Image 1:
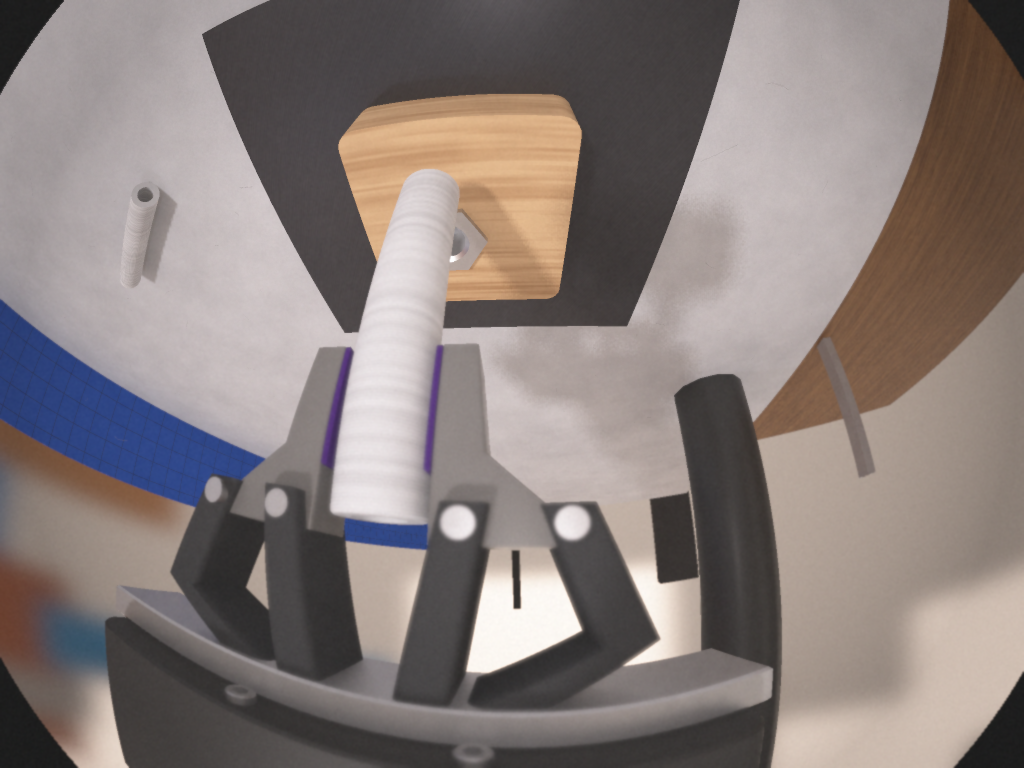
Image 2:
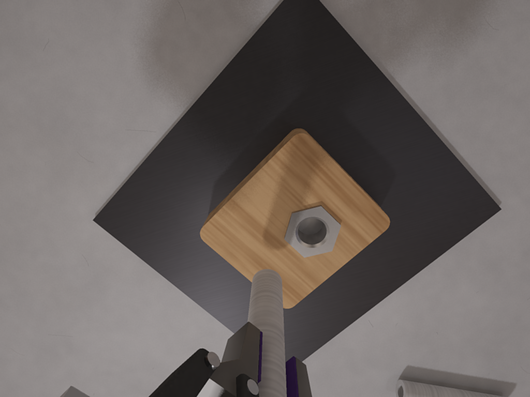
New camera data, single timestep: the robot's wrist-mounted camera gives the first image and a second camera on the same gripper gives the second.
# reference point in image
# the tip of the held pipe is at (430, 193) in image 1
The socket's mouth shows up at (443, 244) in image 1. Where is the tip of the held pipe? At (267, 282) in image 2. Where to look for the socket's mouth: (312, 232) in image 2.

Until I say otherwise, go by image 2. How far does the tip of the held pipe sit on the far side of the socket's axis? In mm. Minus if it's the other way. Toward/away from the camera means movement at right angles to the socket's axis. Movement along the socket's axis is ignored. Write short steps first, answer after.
Image 2: tip at (267, 282), socket at (312, 232)
Image 1: tip at (430, 193), socket at (443, 244)
Let g be the gap along the axis, d the offset away from image 2's camera, and s the offset to the right in image 2
s ≈ -27.4 mm
In image 2 it looks 20.6 mm out along the axis: 0.42 g + 0.89 d + 0.15 s = 20.6
In image 1 it looks -14.1 mm out along the axis: 0.66 g - 0.33 d + 0.67 s = -14.1
Solving: g = 16.5 mm, d = 20.0 mm
Answer: 20.0
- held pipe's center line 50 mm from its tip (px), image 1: (399, 341)
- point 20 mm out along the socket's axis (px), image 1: (437, 282)
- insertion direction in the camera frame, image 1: [-0.03, -0.88, 0.47]
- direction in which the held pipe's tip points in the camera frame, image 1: [-0.03, -0.88, 0.47]
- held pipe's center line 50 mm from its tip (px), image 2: (264, 349)
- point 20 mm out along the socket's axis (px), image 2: (316, 248)
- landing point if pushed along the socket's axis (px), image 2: (267, 266)
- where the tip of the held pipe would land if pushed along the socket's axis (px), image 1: (438, 165)
